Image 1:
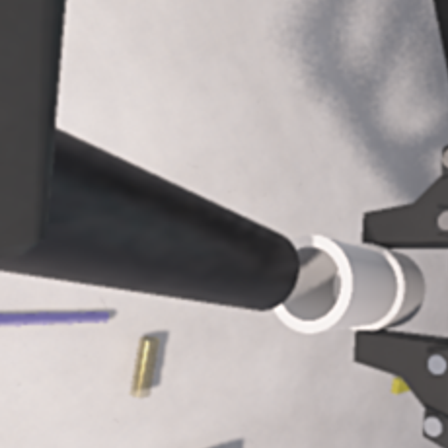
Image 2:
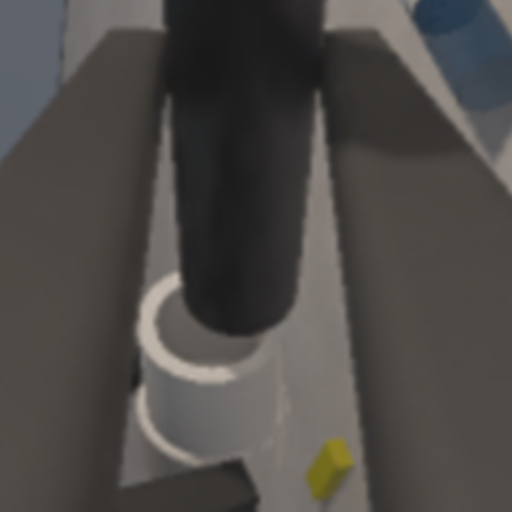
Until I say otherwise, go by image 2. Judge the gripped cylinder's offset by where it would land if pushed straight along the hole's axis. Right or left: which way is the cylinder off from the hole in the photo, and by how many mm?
Right, 4.0 mm
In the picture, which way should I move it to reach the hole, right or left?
left
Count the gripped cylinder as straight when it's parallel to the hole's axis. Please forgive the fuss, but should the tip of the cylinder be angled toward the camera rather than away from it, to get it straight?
Yes
